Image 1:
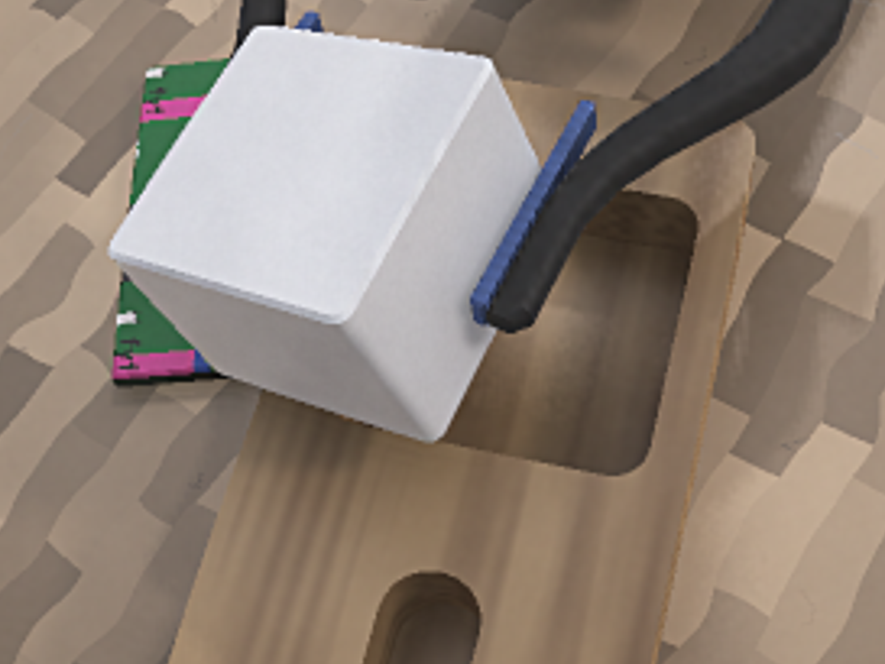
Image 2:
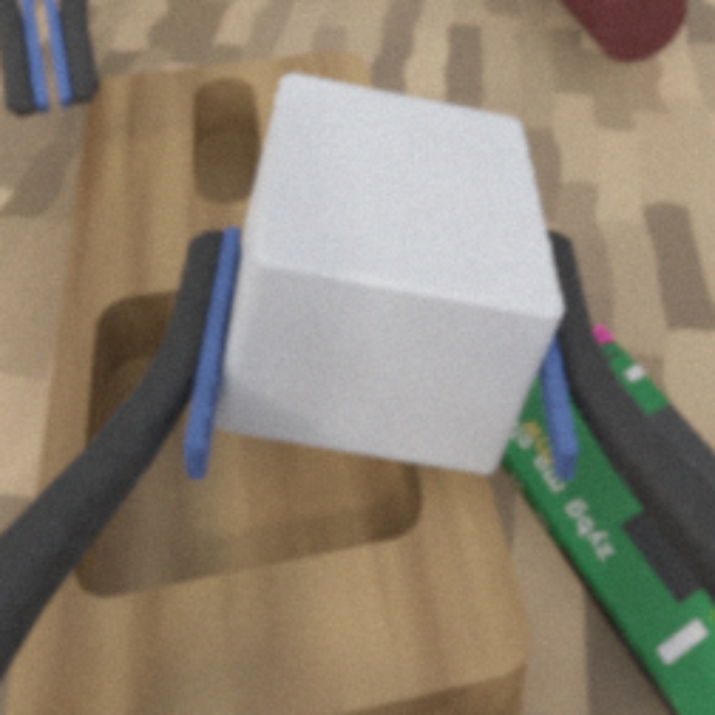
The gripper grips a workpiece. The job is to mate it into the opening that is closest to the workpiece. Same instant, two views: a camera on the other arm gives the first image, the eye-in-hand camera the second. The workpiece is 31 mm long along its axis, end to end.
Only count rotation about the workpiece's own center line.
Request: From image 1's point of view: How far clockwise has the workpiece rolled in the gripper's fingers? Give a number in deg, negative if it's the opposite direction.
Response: 0
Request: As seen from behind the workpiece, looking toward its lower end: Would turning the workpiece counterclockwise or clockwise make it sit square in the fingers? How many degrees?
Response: 0 deg
